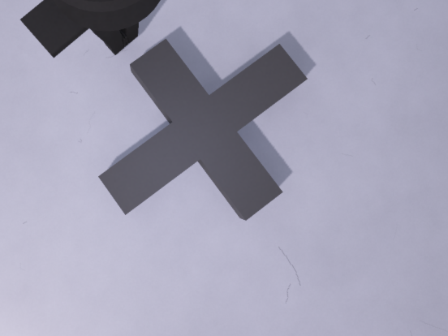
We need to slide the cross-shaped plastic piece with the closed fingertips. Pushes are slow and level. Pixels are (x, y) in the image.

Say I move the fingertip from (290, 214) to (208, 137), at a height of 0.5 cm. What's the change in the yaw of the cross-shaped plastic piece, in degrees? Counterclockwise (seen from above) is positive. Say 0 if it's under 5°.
0
